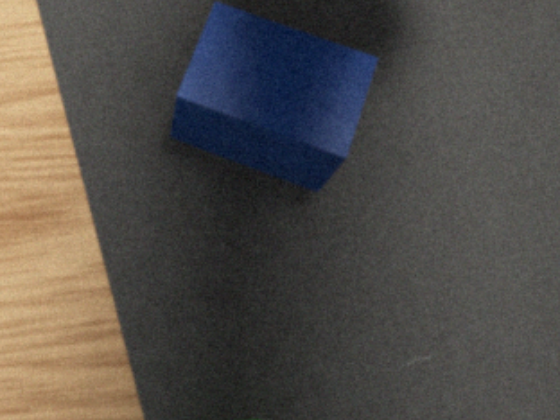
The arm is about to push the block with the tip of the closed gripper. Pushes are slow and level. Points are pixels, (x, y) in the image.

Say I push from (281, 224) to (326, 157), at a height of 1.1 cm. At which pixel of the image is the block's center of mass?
(268, 99)

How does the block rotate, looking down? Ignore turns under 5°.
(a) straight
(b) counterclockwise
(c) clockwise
b
